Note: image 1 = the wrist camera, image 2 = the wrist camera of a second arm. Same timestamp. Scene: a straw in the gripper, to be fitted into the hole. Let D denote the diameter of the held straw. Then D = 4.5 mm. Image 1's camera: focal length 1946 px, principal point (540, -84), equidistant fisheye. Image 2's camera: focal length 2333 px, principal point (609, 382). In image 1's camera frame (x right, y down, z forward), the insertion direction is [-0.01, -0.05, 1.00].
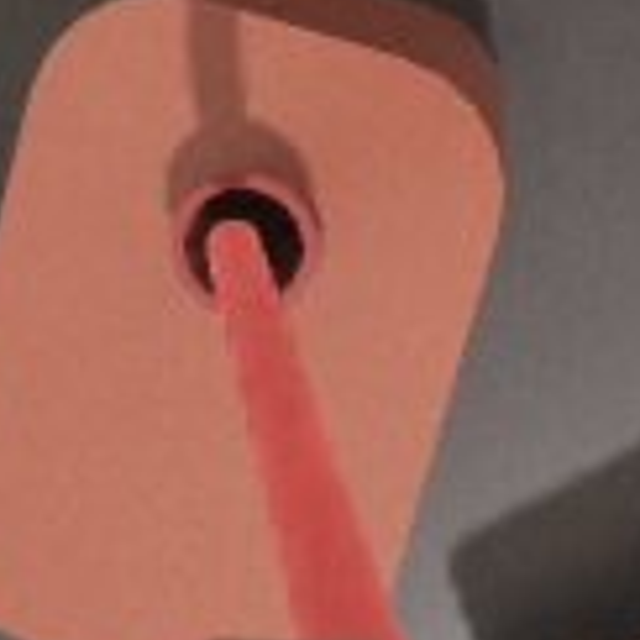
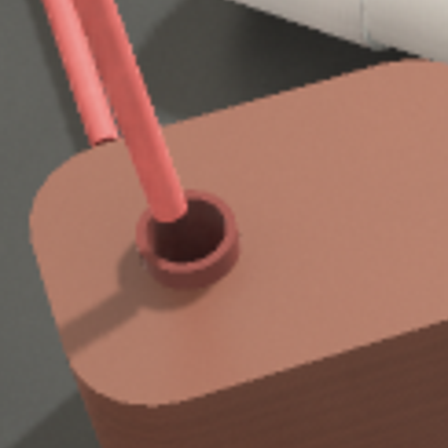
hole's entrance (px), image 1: (243, 247)
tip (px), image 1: (233, 246)
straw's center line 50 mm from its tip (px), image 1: (291, 446)
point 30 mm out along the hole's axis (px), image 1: (185, 342)
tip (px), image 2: (169, 209)
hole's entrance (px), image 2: (185, 230)
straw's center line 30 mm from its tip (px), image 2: (101, 24)
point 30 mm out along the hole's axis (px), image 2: (144, 80)
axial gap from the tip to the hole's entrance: 5.7 mm
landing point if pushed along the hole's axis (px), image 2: (176, 235)
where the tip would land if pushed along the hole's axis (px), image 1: (242, 231)
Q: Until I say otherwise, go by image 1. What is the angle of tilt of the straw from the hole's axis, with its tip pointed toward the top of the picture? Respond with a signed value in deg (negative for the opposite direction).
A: 1
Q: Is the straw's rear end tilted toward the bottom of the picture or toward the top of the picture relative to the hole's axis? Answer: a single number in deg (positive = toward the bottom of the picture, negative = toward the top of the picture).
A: 1
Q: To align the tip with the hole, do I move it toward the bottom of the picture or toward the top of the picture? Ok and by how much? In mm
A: down, 1.4 mm
